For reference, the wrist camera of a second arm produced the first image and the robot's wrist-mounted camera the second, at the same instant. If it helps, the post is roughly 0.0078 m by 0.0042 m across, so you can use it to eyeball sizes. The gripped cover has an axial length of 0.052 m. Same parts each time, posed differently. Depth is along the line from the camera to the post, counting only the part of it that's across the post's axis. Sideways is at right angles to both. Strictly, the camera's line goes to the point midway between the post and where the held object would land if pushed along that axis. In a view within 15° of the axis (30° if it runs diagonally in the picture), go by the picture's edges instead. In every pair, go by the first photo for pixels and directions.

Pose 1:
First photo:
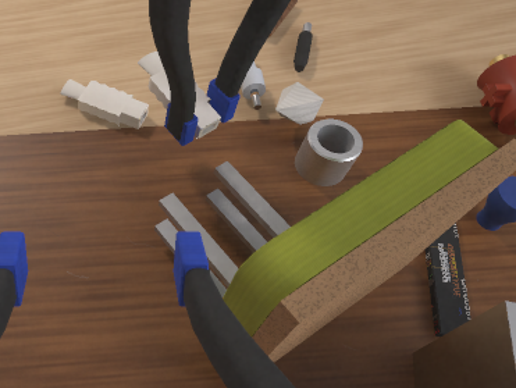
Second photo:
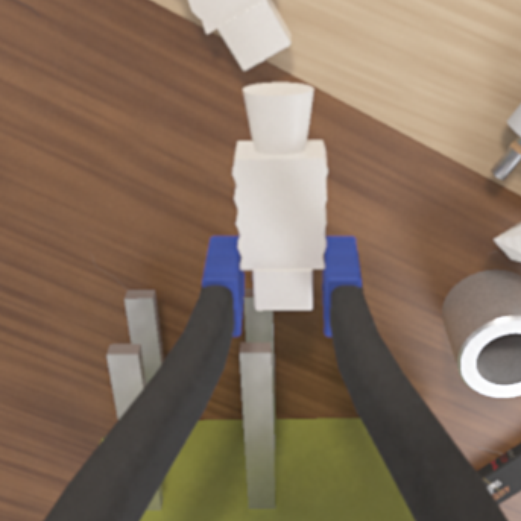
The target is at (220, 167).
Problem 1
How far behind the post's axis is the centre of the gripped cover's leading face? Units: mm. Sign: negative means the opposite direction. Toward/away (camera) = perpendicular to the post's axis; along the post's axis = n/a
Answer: -0.2
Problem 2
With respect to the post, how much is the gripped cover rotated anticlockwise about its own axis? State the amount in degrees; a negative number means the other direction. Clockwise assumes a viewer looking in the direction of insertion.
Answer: -1
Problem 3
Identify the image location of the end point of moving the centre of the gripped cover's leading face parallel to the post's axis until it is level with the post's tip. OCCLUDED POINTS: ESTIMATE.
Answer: (234, 154)

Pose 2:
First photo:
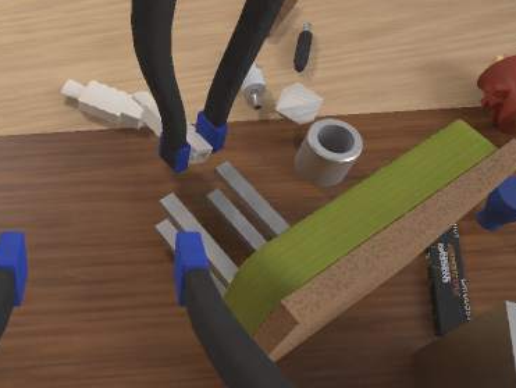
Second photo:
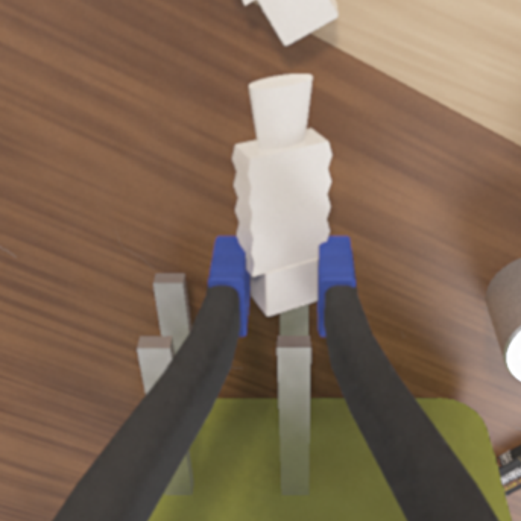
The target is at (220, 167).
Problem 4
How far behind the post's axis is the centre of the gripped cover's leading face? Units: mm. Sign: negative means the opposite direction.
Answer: 1.1
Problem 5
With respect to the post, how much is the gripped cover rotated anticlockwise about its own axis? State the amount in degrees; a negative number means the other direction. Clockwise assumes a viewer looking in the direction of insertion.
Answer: 27
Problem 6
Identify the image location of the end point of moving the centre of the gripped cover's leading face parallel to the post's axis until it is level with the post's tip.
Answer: (215, 172)
